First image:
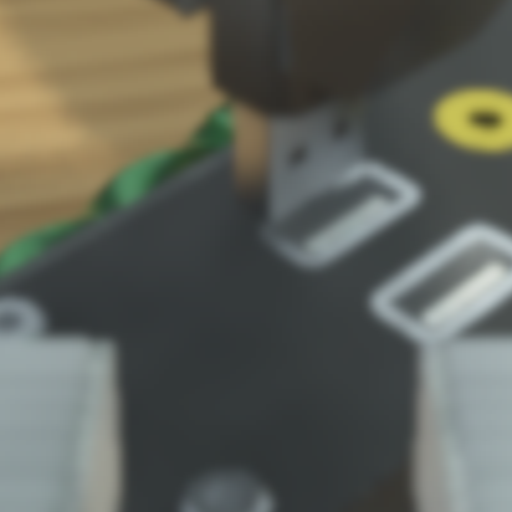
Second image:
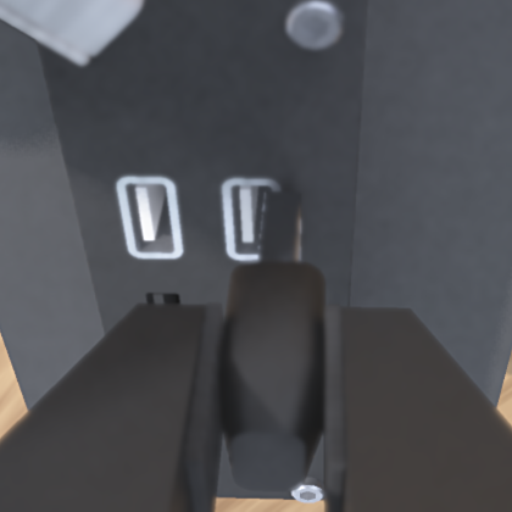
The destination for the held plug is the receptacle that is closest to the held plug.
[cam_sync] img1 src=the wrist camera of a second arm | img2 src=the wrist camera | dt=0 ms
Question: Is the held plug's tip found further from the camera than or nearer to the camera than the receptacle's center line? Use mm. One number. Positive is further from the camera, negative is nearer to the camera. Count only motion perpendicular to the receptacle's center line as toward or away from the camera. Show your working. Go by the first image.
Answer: The first image: leading end at (300, 184), receptacle at (340, 212)
The second image: leading end at (283, 225), receptacle at (253, 221)
Let g be the gap along the axis, d the offset away from the first image's camera, and s the offset to the right in the first image
s ≈ -3.6 mm
In the first image it looks 2.4 mm out along the axis: 0.79 g + 0.61 d + 0.01 s = 2.4
In the second image it looks 3.9 mm across the axis (right is positive): 0.75 d - 0.66 s = 3.9
Solving: g = 1.5 mm, d = 2.0 mm
So: 2.0

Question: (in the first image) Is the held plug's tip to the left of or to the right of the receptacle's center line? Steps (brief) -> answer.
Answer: Leading end at (300, 184), receptacle at (340, 212)
Gap along the axis ≈ 1.5 mm
Pushed straight in, it lands at (300, 198)
Its miss has a component of 40.1 px to the left
Scale that way ≈ 11.2 px/mm
Offset = 40.1 / 11.2 = 3.6 mm
So: Left
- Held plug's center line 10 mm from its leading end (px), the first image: (301, 91)
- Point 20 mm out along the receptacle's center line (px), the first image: (346, 18)
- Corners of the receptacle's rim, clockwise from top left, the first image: (268, 231), (366, 170), (409, 194), (311, 259)
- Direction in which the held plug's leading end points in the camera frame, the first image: [0.01, 0.83, 0.56]
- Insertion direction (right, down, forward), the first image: [0.00, 0.84, 0.55]
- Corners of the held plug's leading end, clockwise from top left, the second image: (264, 189), (301, 190), (301, 258), (266, 257)
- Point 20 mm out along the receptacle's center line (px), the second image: (239, 359)
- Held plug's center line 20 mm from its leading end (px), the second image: (274, 366)
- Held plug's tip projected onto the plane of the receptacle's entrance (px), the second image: (283, 216)
